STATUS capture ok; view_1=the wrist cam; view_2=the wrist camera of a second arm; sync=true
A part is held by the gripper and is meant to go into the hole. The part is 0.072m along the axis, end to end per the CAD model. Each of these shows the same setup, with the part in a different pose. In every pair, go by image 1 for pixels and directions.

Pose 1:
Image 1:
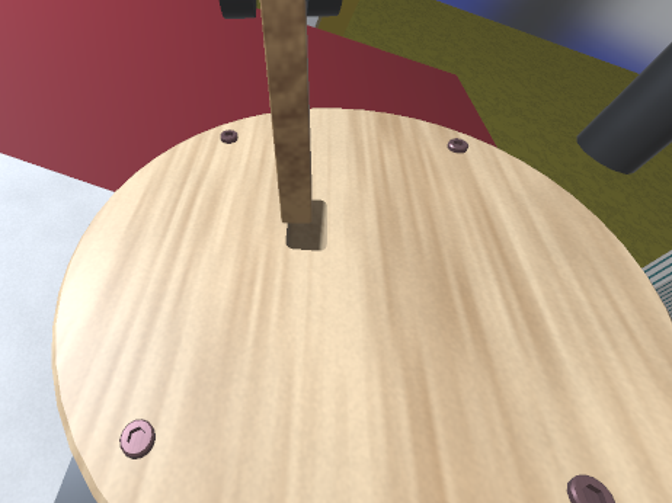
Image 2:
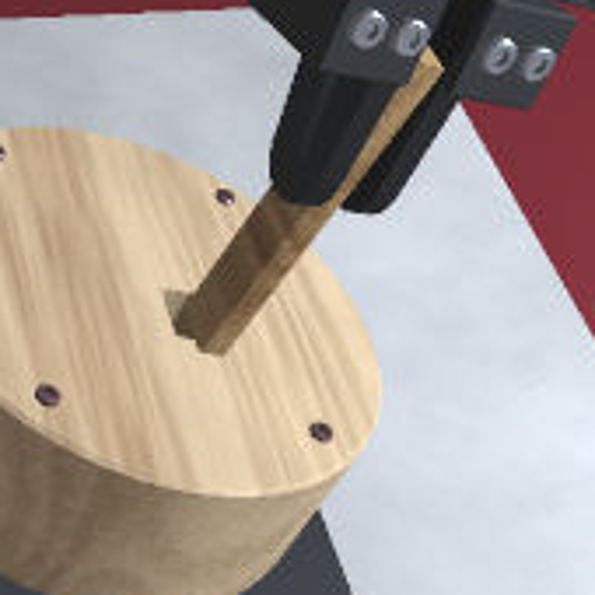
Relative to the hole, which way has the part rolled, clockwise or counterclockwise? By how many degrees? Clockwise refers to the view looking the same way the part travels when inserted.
counterclockwise, 2.0°
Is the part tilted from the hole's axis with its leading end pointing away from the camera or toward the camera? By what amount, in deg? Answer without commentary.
toward, 2.0°
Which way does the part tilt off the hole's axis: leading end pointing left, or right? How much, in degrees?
right, 4.1°
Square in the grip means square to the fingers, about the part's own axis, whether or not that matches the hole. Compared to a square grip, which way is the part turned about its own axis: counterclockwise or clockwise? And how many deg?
clockwise, 3.0°
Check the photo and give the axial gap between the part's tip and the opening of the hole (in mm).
1 mm

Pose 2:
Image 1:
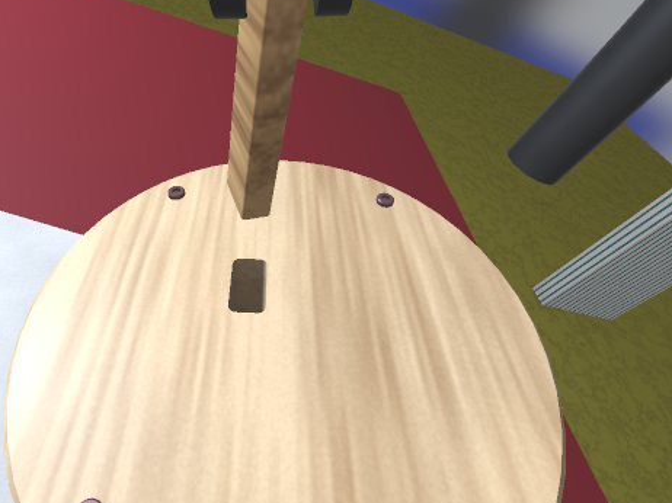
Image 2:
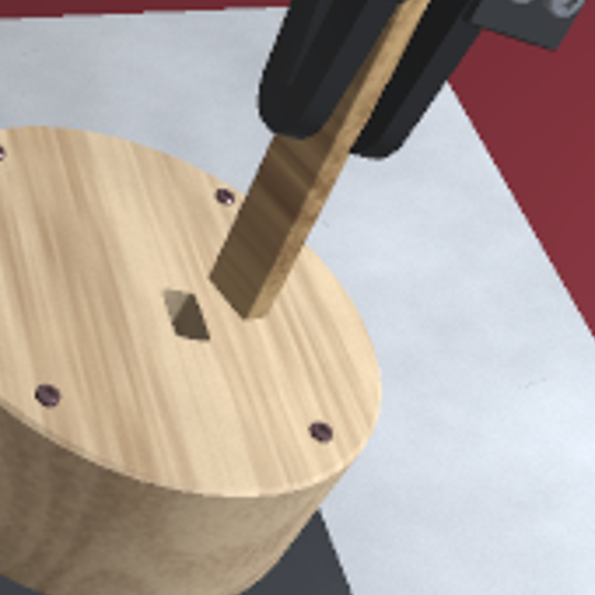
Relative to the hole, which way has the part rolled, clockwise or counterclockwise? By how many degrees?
counterclockwise, 20.3°
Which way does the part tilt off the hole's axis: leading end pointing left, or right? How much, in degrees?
left, 5.4°
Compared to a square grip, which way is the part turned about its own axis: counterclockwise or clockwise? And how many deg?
counterclockwise, 20.3°
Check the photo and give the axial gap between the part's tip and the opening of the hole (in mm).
16 mm
